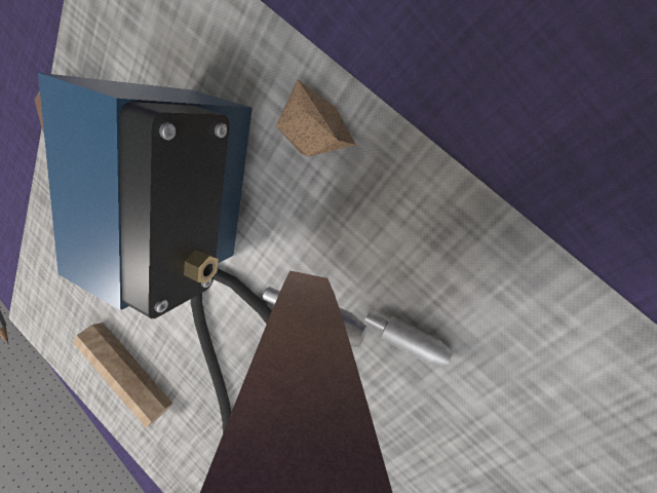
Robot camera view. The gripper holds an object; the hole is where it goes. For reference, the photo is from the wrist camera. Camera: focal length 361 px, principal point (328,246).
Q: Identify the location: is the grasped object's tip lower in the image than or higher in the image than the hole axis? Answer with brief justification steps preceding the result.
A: Tip at (265,292), hole at (208,270)
Gap along the axis ≈ 28.1 mm
Pushed straight in, it lands at (208,265)
Its miss has a component of 4.6 px toward the top of the picture
Scale that way ≈ 2.49 px/mm
Offset = 4.6 / 2.49 = 1.8 mm
Answer: higher
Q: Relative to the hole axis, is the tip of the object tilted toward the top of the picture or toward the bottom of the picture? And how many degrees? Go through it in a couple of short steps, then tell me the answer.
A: Tip at (265,292)
30 mm back along its center line: (335,323)
If it were straight, that would be at (334,325)
The difference has a component of 1.5 px toward the top of the picture
At about 2.83 px/mm, that's 1.5 / 2.83 = 0.5 mm
Its rear end leans asin(0.5 / 30) = 1° that way, so its tip points toward the bottom of the picture
Answer: 1° down
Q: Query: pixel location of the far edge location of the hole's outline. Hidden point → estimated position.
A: (211,271)
